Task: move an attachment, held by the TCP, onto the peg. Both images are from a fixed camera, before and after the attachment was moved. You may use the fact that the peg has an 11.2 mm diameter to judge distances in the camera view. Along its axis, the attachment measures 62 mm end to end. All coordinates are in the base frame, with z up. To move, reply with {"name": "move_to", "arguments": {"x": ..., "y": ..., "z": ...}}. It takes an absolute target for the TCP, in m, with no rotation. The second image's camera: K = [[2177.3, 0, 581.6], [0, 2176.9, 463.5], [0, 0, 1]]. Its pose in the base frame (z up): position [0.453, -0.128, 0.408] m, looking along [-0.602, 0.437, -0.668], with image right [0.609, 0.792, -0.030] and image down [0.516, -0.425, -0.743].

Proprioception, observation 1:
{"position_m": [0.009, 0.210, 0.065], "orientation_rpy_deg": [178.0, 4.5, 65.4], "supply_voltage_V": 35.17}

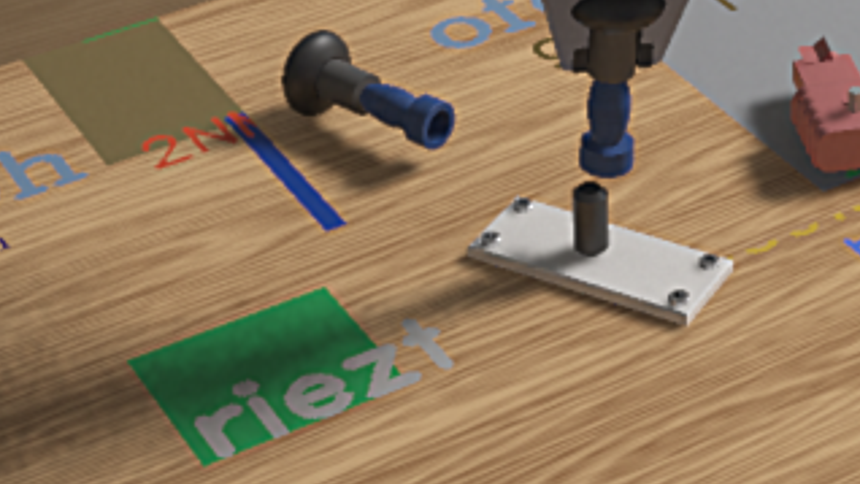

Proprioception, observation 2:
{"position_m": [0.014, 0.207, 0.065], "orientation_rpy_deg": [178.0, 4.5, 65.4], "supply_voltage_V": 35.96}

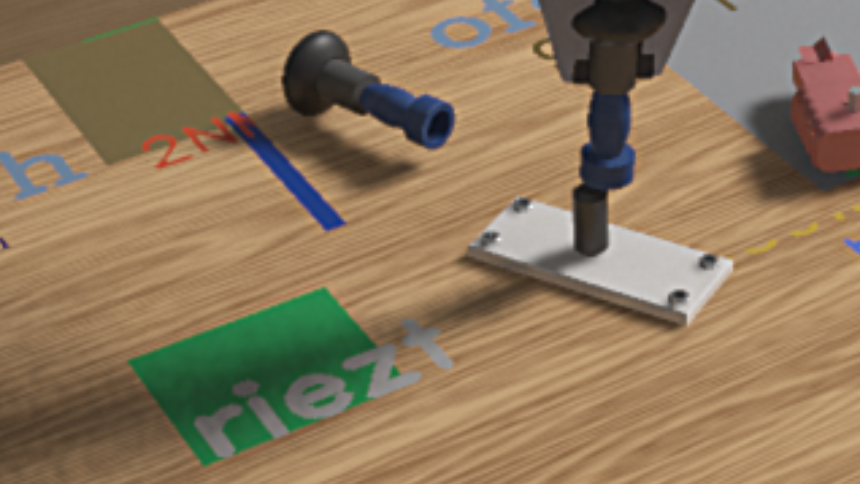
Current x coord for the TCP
0.014 m

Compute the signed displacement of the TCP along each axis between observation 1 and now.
[0.005, -0.003, 0.000]
